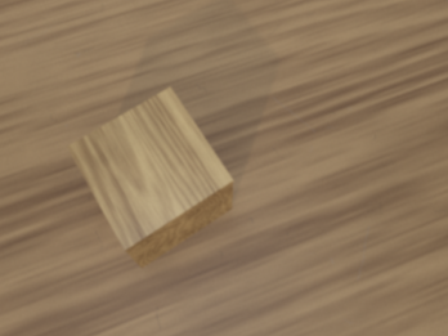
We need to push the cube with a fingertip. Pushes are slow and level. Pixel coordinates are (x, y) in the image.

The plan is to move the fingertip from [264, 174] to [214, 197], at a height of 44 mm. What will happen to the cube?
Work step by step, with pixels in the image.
In the image, it goes mostly left.
The center of mass is at [155, 180]. Projected to the push's height, it's at [152, 172].
The push's line passes below the center of mass.
Pushing left, below the center of mass, turns it clockwise.
Answer: It slides, and turns clockwise by about 15° (seen from above).
